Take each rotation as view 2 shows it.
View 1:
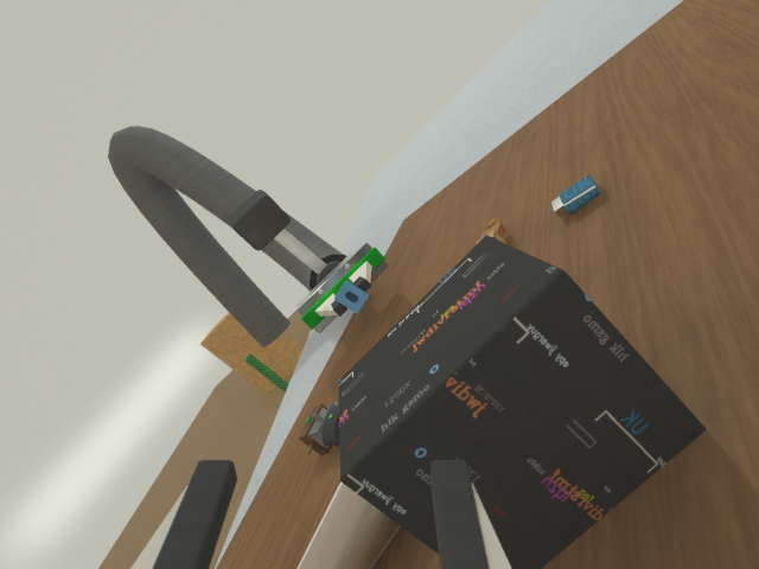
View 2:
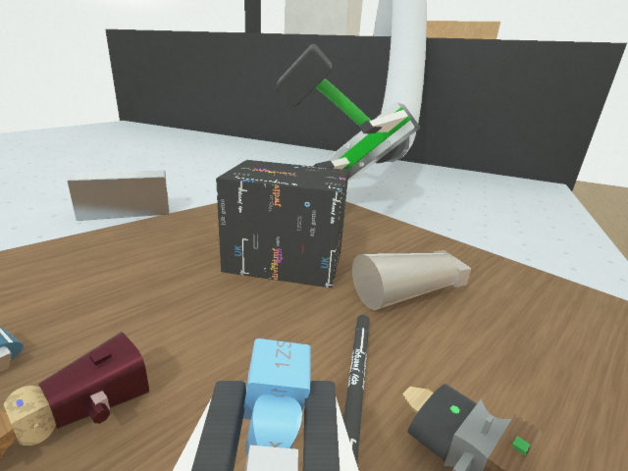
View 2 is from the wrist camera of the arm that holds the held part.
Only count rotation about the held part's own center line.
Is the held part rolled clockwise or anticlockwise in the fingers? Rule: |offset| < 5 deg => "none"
Clockwise
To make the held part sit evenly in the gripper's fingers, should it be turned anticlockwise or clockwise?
Anticlockwise
